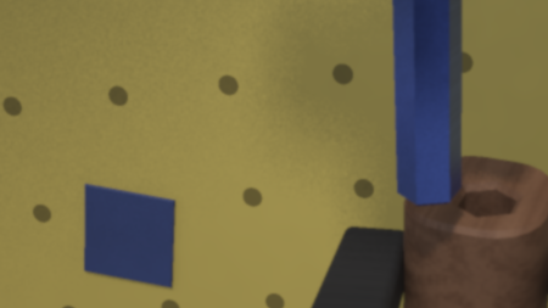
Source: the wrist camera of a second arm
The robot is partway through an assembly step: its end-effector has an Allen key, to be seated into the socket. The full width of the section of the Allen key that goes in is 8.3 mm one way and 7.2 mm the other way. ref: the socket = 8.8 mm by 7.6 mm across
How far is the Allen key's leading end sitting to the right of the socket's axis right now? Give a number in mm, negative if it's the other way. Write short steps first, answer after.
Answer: Tip at [429, 193], socket at [487, 198]
Gap along the axis ≈ 5.6 mm
Pushed straight in, it lands at [428, 231]
Its miss has a component of 57.5 px left
Scale that way ≈ 7.38 px/mm
Offset = 57.5 / 7.38 = 7.8 mm
Answer: -7.8

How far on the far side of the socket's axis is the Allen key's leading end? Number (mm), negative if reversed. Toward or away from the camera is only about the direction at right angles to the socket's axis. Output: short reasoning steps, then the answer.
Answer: Tip at [429, 193], socket at [487, 198]
Gap along the axis ≈ 5.6 mm
Pushed straight in, it lands at [428, 231]
Its miss has a component of 33.6 px to the near side
Scale that way ≈ 3.83 px/mm
Offset = 33.6 / 3.83 = 8.8 mm
Answer: -8.8

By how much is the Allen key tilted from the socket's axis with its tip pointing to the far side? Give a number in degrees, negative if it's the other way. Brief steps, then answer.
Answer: If it were straight, the Allen key would be seen about 60° from end-on
It's seen about 62° from end-on
Its back end leans 62 - 60 = 2° to the far side, so its tip points to the near side
Answer: -2

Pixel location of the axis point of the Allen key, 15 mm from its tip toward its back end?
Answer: [428, 84]

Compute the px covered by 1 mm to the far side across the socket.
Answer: 3.6

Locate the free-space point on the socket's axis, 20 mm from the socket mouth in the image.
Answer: [493, 66]

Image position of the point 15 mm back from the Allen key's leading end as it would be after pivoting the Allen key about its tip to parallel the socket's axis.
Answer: [431, 85]
